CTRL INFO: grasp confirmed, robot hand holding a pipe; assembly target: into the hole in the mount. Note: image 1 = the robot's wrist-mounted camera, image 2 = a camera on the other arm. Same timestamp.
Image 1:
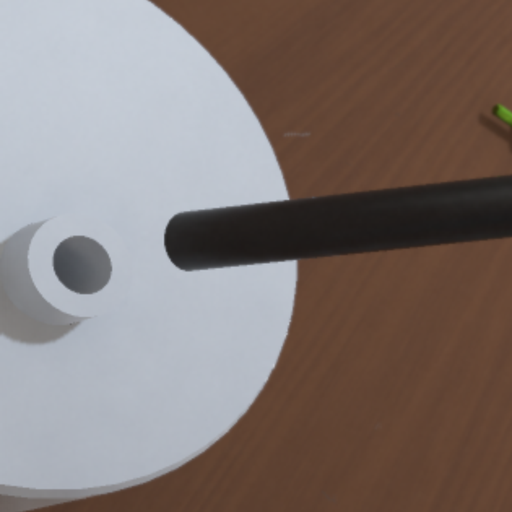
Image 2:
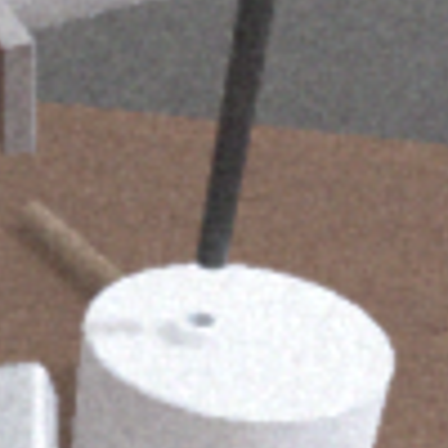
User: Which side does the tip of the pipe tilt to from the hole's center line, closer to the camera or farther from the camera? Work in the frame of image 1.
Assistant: closer
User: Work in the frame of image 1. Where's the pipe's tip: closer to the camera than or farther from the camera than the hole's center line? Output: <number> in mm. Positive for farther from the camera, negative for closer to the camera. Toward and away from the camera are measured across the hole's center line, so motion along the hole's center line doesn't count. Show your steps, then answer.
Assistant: Image 1: tip at [187, 241], hole at [83, 264]
Image 2: tip at [210, 262], hole at [200, 319]
Let g be the gap along the axis, d the offset away from image 1's camera, and s the offset downward in image 1
s ≈ 0.8 mm
In image 1 it looks 10.7 mm out along the axis: 0.65 g + 0.76 d = 10.7
In image 2 it looks 13.3 mm out along the axis: 0.88 g - 0.17 d - 0.44 s = 13.3
Solving: g = 15.6 mm, d = 0.7 mm
Answer: 0.7
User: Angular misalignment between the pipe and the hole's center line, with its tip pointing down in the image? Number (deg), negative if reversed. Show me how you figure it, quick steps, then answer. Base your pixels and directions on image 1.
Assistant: Tip at [187, 241]
30 mm back along its center line: [413, 216]
If it were straight, that would be at [391, 181]
The difference has a component of 40.1 px down in the image
At about 8.52 px/mm, that's 40.1 / 8.52 = 4.7 mm
Its rear end leans asin(4.7 / 30) = 9° that way, so its tip points up in the image
Answer: -9
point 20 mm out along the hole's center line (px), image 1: [208, 228]
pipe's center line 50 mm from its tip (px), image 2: [246, 61]
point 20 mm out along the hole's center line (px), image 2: [212, 242]
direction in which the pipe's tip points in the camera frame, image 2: [-0.05, 0.67, 0.74]
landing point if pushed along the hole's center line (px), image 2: [201, 321]
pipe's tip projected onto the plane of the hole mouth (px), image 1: [91, 269]
